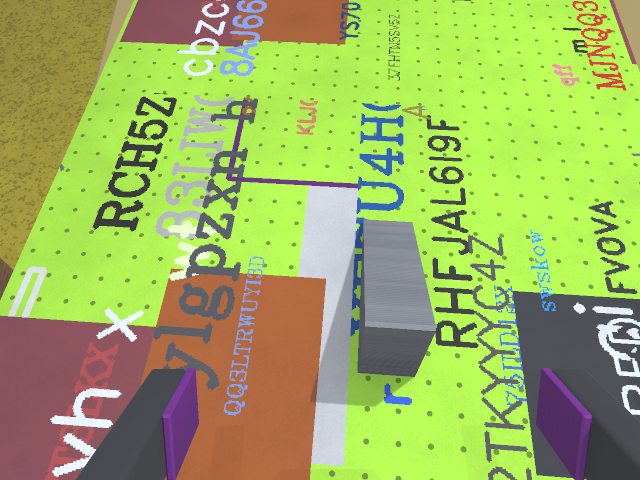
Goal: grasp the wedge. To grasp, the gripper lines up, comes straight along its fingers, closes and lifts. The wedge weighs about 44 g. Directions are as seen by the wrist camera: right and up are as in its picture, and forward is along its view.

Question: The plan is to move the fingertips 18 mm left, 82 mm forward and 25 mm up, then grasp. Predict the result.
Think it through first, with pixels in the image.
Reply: Open fingertips: (201, 270) and (406, 269)
Their height above the table: 33 mm
Way in: a finger hits the wedge at (416, 307).
Answer: A finger hits the wedge on the way in.

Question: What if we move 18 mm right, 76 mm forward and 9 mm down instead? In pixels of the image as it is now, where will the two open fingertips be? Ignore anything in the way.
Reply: (290, 359) and (501, 359)

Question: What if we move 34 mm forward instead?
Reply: (224, 362) and (490, 362)

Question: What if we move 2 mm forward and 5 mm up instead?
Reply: (200, 372) and (533, 372)

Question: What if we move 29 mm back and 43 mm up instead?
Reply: (160, 210) and (604, 209)

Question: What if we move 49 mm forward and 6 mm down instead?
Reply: (232, 370) and (476, 370)
